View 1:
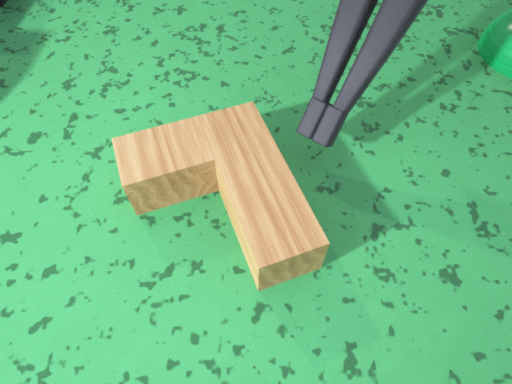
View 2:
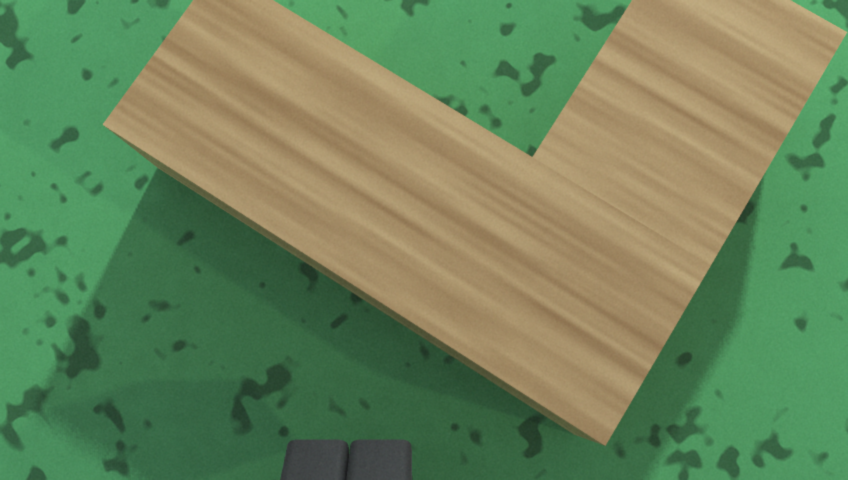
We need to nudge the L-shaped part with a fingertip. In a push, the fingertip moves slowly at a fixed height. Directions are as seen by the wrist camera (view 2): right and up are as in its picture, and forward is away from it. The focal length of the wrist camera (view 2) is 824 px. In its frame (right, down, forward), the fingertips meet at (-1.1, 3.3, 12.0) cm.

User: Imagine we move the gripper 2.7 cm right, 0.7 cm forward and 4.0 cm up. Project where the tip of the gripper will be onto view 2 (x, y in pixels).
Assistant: (528, 195)

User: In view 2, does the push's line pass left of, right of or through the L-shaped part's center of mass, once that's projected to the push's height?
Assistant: Right of it

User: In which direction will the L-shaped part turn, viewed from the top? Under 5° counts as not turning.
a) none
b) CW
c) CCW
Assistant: c

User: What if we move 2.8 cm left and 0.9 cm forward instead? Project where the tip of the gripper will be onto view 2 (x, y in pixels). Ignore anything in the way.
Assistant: (175, 449)

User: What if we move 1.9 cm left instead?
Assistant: (221, 464)

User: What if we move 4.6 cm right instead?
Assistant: (666, 464)
